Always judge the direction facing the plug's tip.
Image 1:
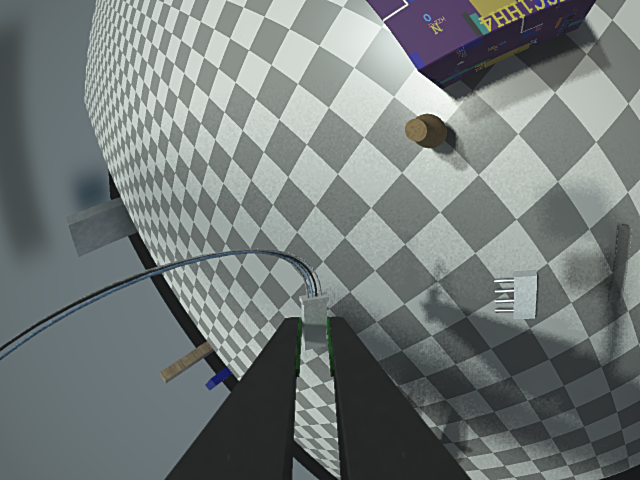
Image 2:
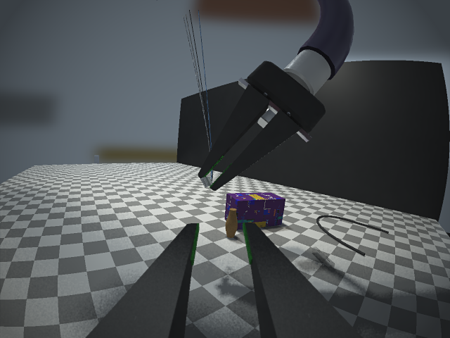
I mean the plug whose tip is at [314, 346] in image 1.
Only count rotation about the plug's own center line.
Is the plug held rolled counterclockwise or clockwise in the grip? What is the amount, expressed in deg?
Clockwise, 17.9°

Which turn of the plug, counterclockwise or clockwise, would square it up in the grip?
Counterclockwise
